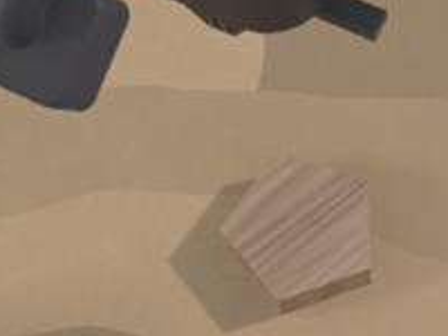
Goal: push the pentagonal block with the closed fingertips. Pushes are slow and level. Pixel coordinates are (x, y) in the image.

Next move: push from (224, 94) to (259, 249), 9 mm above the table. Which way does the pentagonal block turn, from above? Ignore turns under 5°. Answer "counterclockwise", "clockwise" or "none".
counterclockwise
